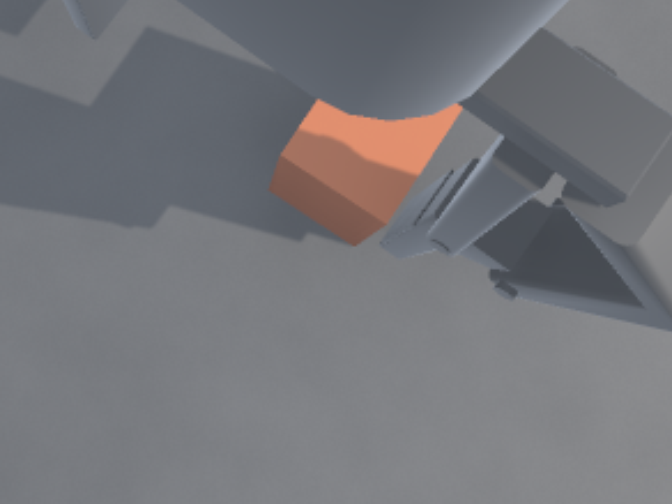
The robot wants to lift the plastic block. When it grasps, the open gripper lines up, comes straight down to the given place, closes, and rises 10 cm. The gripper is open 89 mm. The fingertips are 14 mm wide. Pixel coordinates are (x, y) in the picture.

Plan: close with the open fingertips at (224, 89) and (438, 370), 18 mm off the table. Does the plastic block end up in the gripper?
No
